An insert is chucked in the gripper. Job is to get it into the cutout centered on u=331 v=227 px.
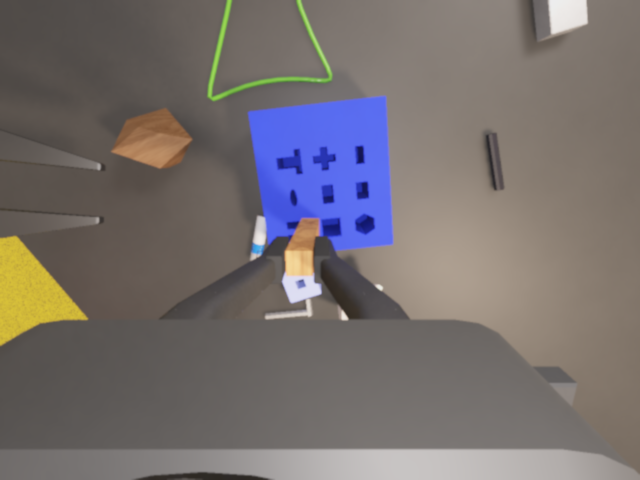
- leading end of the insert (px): (310, 226)
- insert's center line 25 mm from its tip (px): (308, 234)
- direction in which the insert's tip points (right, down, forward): [0.04, -0.25, 0.97]

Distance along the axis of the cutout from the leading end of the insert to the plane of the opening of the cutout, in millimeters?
Unclear when looking along the axis: about 0 to 9 mm. A side view would settle it.
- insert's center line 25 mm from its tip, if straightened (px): (309, 234)
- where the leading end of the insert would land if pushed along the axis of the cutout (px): (310, 226)
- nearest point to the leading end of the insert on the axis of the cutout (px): (331, 227)

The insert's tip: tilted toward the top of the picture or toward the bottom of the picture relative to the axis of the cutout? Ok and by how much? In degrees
0 deg

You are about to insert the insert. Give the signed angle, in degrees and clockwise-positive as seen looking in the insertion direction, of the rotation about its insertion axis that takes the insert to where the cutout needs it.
-6°

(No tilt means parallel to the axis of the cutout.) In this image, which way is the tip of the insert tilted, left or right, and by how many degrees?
Right, 2 degrees

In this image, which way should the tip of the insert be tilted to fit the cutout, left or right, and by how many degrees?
Left, 2 degrees
